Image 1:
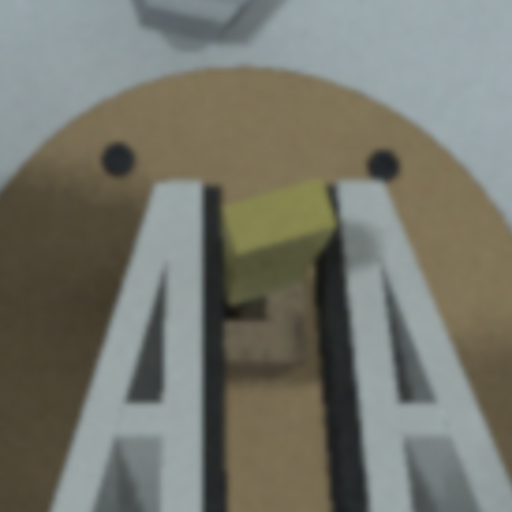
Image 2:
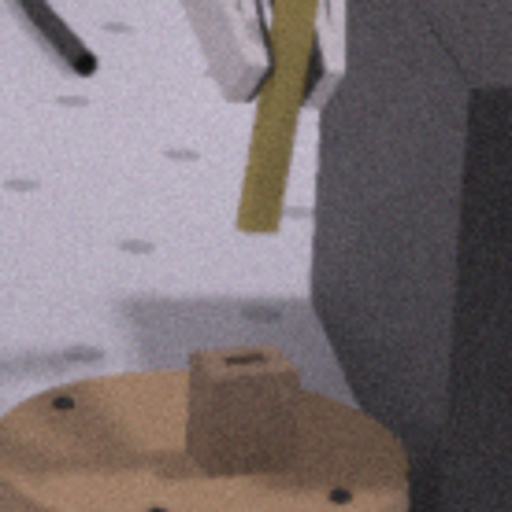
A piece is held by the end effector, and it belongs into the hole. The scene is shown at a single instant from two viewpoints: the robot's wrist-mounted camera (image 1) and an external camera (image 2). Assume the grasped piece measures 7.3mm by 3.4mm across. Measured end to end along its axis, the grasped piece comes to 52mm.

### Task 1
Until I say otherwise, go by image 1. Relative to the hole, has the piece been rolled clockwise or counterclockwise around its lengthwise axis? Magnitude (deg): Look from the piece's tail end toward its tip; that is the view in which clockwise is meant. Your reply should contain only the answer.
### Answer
counterclockwise, 16°

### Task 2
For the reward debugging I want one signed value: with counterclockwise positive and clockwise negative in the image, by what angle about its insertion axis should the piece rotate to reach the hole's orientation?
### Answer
-16°

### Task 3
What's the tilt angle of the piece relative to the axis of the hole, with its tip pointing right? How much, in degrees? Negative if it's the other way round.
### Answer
9

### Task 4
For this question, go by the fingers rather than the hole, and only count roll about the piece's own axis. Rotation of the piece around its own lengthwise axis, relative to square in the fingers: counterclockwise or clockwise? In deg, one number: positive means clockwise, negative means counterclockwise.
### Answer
-16

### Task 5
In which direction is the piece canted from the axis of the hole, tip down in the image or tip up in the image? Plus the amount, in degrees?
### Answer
up, 4°

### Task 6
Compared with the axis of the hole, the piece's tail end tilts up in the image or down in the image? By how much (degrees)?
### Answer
down, 4°

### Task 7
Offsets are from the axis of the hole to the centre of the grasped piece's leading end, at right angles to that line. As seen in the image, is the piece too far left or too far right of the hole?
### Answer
Too far left

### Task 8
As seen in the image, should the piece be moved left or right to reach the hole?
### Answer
Right

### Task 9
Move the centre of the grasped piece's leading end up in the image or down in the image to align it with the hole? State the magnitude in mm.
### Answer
up, 1 mm

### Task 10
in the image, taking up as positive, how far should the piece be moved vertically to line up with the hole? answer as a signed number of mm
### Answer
+1 mm
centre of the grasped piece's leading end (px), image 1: [260, 277]
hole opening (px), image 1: [232, 302]
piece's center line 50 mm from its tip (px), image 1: [278, 219]
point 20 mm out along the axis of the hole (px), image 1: [264, 275]
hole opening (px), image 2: [245, 359]
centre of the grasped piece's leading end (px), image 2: [256, 230]
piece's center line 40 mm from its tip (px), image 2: [294, 14]
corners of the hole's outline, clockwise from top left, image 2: [220, 357], [261, 353], [269, 361], [228, 365]
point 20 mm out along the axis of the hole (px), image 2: [250, 256]
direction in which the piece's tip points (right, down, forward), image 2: [-0.14, 0.97, 0.19]
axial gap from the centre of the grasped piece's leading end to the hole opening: 24 mm
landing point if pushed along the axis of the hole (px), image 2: [249, 357]
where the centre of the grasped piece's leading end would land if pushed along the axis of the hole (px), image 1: [222, 310]
